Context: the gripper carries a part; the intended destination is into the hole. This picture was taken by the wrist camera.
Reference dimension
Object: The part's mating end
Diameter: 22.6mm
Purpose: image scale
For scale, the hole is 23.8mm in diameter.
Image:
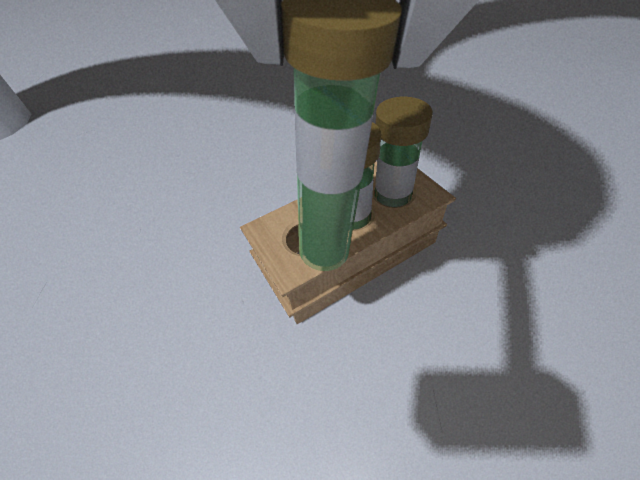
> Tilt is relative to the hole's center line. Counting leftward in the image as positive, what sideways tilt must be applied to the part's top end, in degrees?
6°

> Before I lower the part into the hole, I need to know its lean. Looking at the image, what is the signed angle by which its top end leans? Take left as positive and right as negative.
-6°

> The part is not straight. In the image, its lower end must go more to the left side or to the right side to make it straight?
right

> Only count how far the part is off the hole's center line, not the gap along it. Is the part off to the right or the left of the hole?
It's off to the right.

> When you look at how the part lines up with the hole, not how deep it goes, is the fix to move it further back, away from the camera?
Yes

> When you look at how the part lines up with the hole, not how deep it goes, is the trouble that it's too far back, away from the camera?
No

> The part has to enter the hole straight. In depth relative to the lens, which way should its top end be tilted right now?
Away from the lens

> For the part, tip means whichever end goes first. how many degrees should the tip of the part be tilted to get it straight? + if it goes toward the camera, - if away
+2°
